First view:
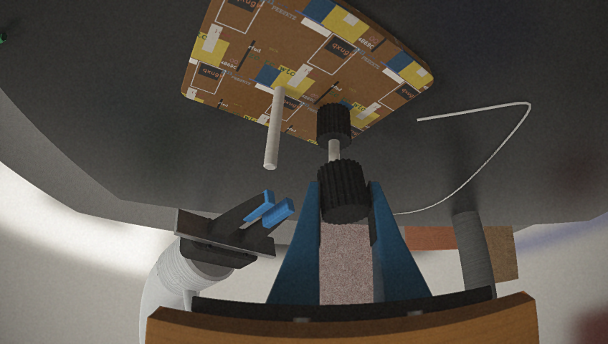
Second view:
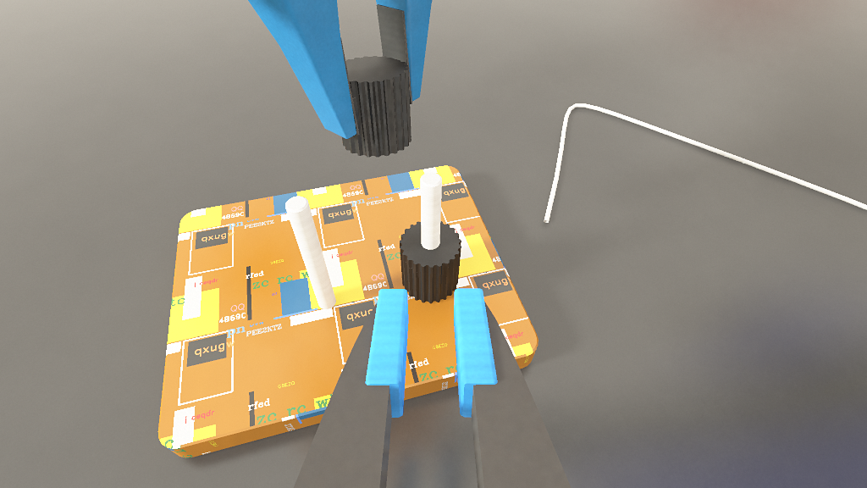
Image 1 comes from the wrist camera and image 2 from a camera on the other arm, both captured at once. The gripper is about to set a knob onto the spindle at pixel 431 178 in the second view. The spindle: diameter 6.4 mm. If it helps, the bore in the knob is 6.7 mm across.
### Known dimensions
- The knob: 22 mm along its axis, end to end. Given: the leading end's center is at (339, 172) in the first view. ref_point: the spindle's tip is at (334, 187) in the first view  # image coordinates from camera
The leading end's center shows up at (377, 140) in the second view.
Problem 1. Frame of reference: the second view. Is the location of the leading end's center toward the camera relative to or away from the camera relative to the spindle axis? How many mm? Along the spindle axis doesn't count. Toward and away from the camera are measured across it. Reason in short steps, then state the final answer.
The second view: leading end at (377, 140), spindle at (431, 178)
The first view: leading end at (339, 172), spindle at (334, 187)
Let g be the gap along the axis, d the offset away from the second view's camera, and s the offset to the right in the second view
s ≈ -15.7 mm
In the second view it looks 11.6 mm out along the axis: 0.74 g + 0.67 d + 0.05 s = 11.6
In the first view it looks -7.0 mm out along the axis: 0.92 g - 0.25 d + 0.3 s = -7.0
Solving: g = 1.9 mm, d = 16.3 mm
Final answer: 16.3 mm away
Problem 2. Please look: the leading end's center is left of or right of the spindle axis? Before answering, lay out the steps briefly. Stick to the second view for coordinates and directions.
Leading end at (377, 140), spindle at (431, 178)
Gap along the axis ≈ 2.0 mm
Pushed straight on, it lands at (377, 145)
Its miss has a component of 51.7 px left
Scale that way ≈ 3.29 px/mm
Offset = 51.7 / 3.29 = 15.7 mm
Final answer: left
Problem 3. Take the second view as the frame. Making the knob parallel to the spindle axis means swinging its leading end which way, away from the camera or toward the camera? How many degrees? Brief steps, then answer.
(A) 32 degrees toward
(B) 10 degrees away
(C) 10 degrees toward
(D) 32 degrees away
If it were straight, the knob would be seen about 53° from end-on
It's seen about 63° from end-on
Its rear end leans 63 - 53 = 10° away from the camera, so its leading end points toward the camera
Final answer: B
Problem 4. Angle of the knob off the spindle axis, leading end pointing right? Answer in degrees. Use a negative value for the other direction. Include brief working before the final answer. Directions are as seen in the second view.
Leading end at (377, 140)
20 mm back along its center line: (371, 75)
If it were straight, that would be at (371, 81)
The difference has a component of 0.5 px left
At about 3.58 px/mm, that's 0.5 / 3.58 = 0.1 mm
Its rear end leans asin(0.1 / 20) = 0° that way
Final answer: 0
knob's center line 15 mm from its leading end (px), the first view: (344, 200)
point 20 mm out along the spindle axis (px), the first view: (334, 222)
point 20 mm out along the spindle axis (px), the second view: (431, 120)
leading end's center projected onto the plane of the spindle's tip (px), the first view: (339, 168)
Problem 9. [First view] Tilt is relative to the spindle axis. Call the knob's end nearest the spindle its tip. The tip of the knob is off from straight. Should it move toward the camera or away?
toward
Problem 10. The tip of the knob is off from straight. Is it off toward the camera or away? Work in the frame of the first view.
away
